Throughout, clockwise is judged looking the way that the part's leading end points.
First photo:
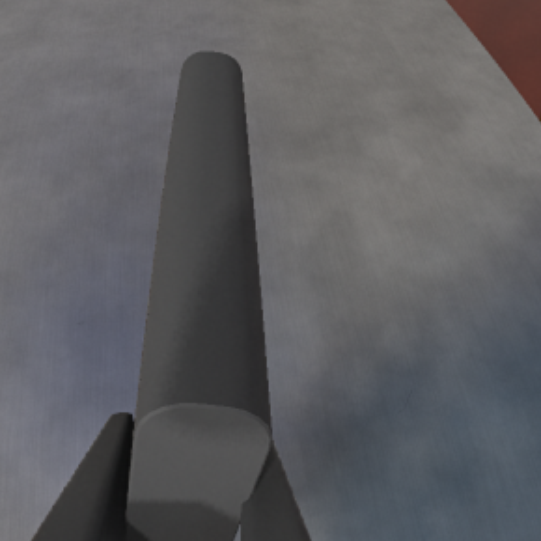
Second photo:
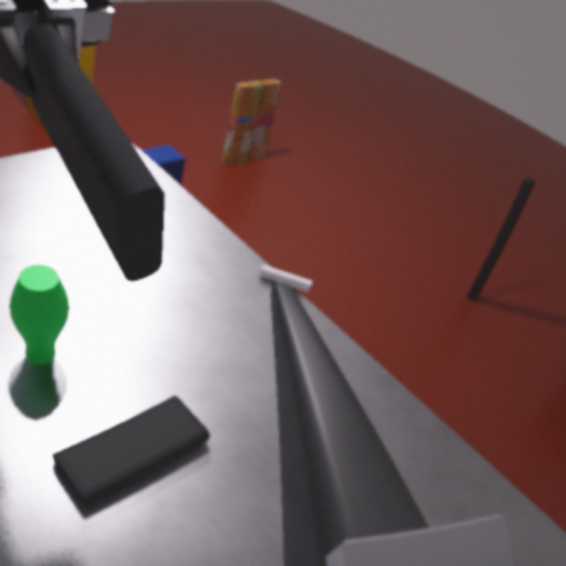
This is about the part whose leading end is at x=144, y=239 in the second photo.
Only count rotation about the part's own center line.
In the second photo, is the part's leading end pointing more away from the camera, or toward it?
toward

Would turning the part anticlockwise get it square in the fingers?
yes
